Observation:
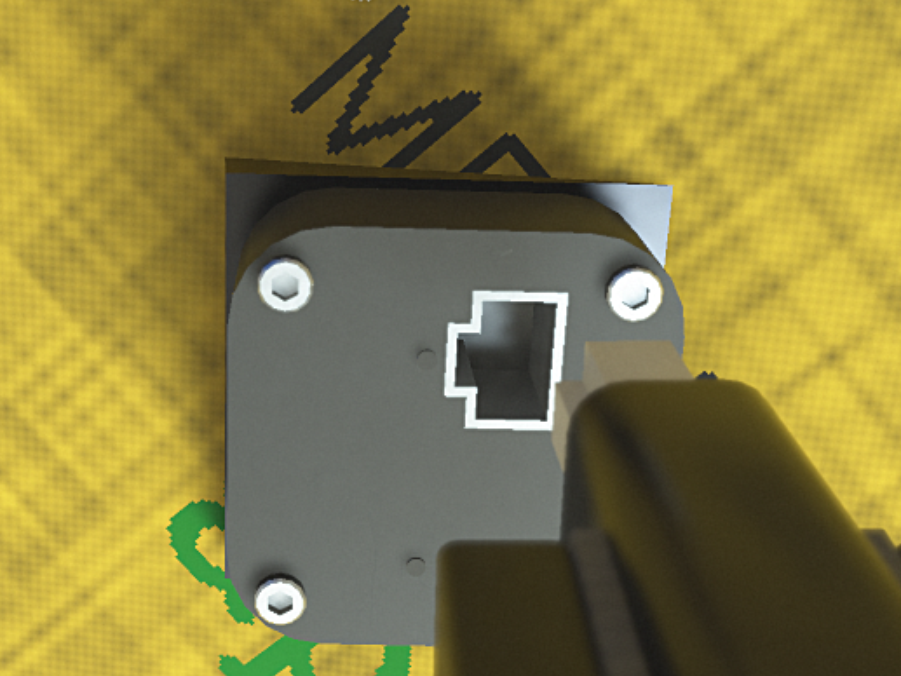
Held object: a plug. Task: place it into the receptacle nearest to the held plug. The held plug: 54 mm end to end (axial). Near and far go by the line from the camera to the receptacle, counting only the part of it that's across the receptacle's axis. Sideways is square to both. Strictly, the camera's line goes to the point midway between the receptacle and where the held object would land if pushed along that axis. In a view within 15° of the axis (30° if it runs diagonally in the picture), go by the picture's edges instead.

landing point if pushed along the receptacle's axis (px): (570, 307)
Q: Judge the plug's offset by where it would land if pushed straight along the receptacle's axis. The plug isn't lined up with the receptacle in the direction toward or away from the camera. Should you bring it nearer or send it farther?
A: Farther
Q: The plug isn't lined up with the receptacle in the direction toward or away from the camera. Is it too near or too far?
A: Too near
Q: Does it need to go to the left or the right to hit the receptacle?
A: left
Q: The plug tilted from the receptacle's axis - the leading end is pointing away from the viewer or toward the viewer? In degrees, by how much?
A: 2° toward
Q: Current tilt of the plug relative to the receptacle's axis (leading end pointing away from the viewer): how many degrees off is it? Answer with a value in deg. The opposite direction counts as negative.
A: -2
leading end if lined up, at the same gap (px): (554, 472)
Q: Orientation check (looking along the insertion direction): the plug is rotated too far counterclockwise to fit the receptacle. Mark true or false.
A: True
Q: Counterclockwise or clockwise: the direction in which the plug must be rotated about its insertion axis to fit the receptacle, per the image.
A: clockwise
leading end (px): (621, 408)
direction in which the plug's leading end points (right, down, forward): [-0.03, -0.41, 0.91]
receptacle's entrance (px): (515, 361)
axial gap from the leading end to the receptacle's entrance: 27.2 mm
